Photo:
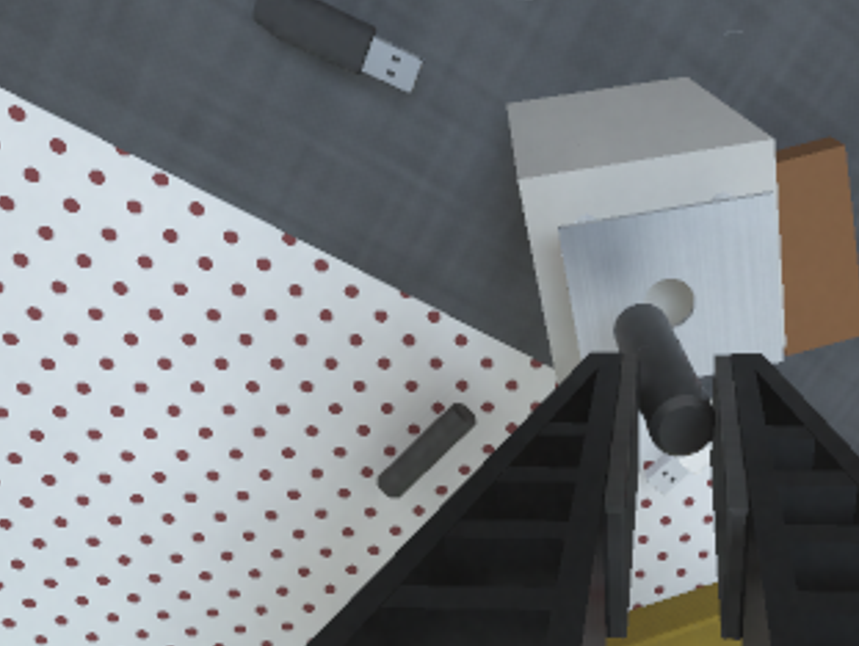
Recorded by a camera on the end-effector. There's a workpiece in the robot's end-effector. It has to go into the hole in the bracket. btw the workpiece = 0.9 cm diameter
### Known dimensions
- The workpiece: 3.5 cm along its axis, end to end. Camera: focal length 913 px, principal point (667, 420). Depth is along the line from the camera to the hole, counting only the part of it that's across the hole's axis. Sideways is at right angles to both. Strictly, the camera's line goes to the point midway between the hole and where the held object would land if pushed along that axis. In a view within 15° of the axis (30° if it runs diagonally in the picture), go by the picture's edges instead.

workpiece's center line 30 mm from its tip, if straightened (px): (675, 413)
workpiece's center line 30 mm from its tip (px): (677, 412)
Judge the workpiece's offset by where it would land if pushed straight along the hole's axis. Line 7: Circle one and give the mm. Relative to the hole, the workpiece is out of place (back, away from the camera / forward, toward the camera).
Forward, toward the camera, 4 mm
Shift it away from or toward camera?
Away
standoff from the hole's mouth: 13 mm
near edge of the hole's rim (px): (659, 281)
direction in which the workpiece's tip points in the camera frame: [-0.19, -0.46, 0.87]
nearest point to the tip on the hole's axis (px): (683, 331)
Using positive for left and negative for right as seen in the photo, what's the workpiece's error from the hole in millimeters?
+6 mm
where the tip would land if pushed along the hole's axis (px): (629, 299)
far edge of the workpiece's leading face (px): (648, 344)
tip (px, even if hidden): (640, 327)
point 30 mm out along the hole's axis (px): (706, 376)
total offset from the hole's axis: 7 mm
